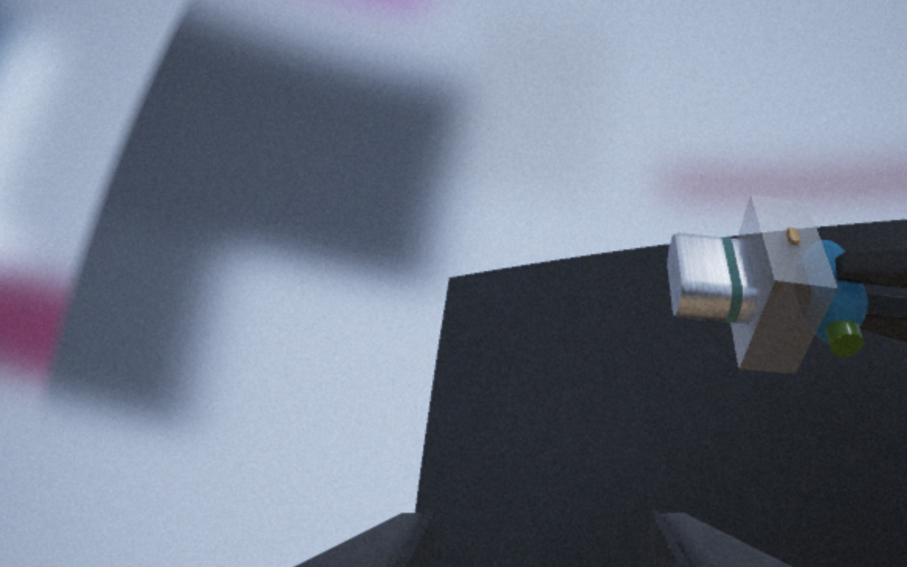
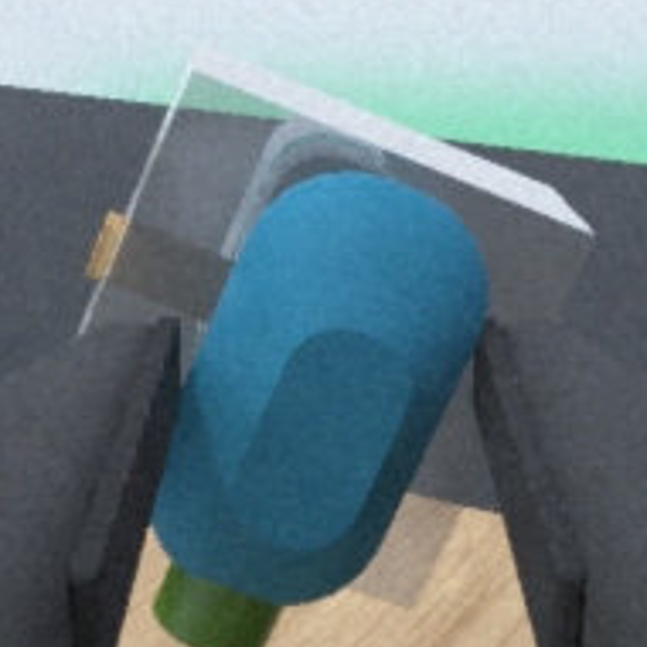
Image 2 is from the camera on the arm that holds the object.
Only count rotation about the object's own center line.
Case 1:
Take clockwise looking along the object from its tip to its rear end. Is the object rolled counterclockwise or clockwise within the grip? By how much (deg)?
counterclockwise, 23.2°
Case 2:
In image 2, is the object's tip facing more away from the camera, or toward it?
away
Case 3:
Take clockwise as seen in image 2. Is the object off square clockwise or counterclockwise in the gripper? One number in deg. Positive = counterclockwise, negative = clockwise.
-23.2
